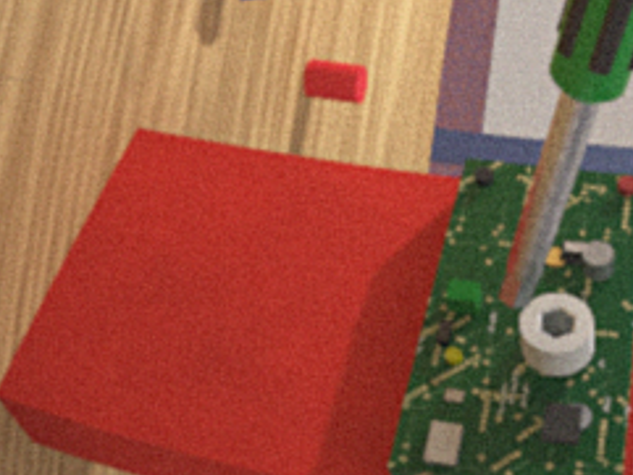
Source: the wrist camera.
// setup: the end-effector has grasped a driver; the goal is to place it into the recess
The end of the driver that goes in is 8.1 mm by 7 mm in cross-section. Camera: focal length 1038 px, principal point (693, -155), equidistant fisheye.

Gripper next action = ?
Tilt the driver's back end 15.3° left and 5.9° closer to the camera, pivoting on its leading end. Shift the driver 9.1 mm right and 1.7 mm closer to the camera. Then push it straight in.
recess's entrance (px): (556, 322)
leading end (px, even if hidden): (515, 297)
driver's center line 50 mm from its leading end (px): (567, 136)
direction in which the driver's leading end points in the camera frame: [-0.31, 0.89, 0.35]
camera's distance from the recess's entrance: 24.9 cm
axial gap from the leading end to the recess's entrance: 9.0 mm
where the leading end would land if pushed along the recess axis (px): (517, 318)
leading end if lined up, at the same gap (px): (555, 301)
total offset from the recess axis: 9.2 mm
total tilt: 16.4°
